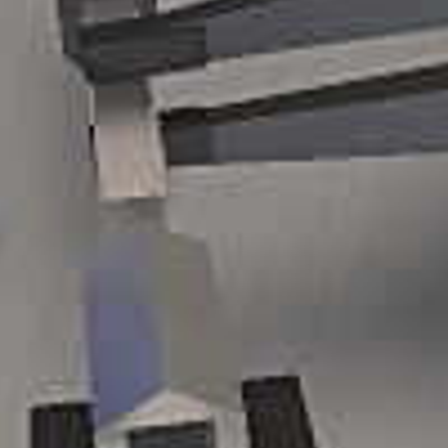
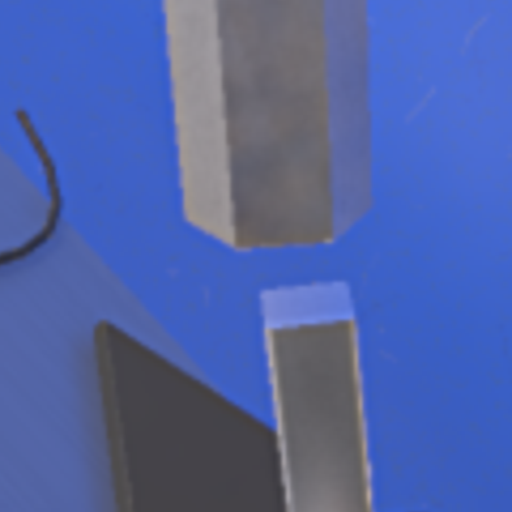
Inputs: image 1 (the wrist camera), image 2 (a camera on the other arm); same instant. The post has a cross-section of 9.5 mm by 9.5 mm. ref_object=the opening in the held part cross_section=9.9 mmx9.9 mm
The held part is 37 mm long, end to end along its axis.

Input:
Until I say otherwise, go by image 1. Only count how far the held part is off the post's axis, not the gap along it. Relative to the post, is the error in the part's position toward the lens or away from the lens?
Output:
Away from the lens
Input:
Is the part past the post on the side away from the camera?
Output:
Yes
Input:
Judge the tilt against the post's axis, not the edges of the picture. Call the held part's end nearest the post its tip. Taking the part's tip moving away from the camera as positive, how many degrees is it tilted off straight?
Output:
3°
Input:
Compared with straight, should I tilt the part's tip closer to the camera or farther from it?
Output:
Closer to the camera.
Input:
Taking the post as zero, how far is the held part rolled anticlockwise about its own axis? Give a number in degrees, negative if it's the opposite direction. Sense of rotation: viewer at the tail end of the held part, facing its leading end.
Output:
0
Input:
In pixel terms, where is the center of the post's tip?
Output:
(139, 226)
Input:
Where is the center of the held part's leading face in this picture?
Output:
(146, 280)
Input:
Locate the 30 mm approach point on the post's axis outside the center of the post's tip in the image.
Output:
(160, 364)
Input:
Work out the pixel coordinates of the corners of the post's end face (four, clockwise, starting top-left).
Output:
(101, 200), (171, 192), (176, 250), (108, 258)
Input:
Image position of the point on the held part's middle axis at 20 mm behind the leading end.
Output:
(160, 370)
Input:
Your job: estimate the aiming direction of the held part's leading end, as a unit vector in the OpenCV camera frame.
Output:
[-0.12, -0.53, 0.84]
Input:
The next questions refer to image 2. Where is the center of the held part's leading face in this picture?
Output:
(279, 215)
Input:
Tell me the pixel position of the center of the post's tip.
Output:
(307, 304)
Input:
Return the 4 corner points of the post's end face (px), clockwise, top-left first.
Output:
(260, 291), (346, 281), (356, 318), (264, 329)
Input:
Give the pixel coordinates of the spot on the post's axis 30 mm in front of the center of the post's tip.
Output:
(276, 21)
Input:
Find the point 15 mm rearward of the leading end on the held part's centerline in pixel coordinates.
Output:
(270, 71)
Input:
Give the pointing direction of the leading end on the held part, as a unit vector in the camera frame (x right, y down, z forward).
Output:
[0.02, 0.86, 0.51]
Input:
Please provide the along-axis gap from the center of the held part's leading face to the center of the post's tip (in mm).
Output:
10.3 mm
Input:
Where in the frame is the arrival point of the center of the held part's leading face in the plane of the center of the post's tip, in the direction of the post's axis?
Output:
(290, 306)
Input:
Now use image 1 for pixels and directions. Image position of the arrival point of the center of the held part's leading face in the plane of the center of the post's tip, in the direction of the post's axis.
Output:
(140, 237)
